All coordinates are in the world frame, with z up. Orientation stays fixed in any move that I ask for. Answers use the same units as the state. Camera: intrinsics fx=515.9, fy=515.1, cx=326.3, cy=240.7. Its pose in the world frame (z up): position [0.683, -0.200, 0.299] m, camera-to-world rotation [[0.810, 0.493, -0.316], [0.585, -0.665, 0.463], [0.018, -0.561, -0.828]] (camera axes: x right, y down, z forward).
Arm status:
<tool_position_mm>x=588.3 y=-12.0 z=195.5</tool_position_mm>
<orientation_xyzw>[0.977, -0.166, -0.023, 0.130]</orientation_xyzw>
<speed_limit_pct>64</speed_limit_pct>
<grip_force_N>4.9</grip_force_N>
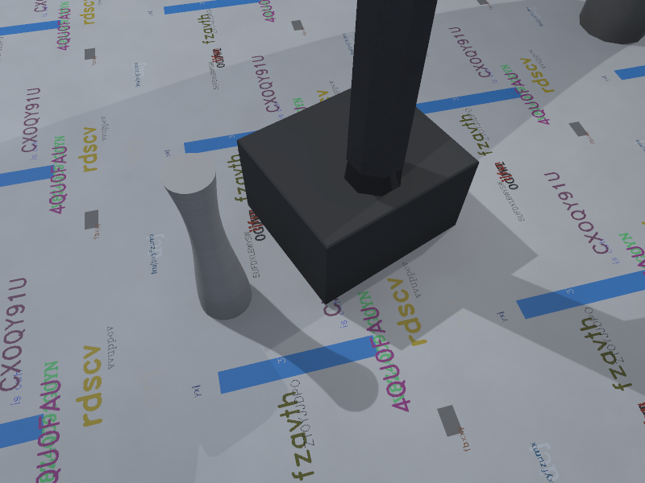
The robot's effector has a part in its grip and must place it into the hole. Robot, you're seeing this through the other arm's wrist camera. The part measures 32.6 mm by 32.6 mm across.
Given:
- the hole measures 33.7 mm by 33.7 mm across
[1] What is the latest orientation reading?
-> [0.977, -0.166, -0.023, 0.130]

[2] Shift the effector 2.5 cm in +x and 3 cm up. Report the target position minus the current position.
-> x=25.0 y=0.0 z=30.0

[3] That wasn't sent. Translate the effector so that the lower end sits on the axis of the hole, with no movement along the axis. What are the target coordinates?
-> x=588.3 y=-12.1 z=195.5
